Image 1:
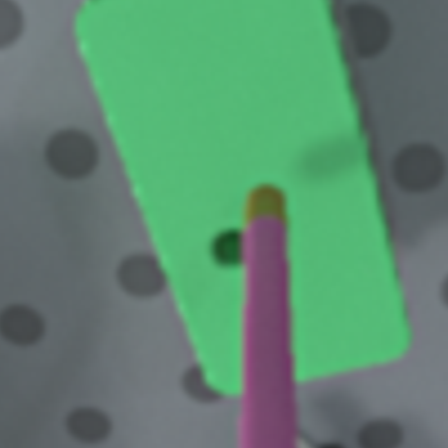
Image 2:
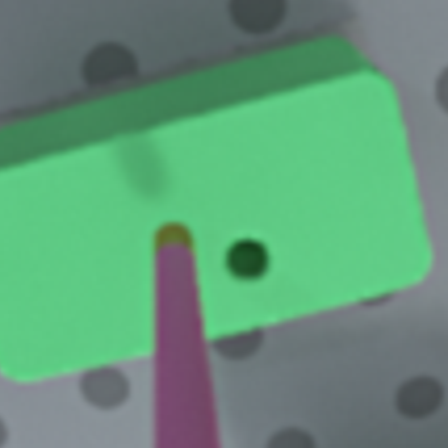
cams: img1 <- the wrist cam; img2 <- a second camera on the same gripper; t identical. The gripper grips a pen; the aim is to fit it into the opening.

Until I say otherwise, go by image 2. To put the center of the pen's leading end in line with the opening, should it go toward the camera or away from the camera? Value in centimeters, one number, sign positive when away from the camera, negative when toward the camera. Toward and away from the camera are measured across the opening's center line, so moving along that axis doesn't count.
0.66
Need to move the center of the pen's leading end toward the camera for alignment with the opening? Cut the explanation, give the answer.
no
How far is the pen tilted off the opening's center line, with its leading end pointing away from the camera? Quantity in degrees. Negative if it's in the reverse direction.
0
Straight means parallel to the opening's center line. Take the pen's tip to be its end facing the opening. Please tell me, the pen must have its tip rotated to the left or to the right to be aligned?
To the right.
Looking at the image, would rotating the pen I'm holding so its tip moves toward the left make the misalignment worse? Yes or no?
Yes
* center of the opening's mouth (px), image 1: (233, 249)
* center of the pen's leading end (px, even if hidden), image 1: (266, 199)
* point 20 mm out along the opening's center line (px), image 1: (230, 304)
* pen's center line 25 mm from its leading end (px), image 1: (267, 274)
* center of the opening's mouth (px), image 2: (247, 259)
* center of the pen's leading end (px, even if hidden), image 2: (172, 239)
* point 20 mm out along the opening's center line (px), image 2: (252, 302)
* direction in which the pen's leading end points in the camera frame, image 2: [-0.06, -0.25, 0.97]
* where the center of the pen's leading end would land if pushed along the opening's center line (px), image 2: (173, 228)
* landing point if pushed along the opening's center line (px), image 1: (266, 185)
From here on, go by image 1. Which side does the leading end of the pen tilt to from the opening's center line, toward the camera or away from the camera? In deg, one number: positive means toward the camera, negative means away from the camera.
3
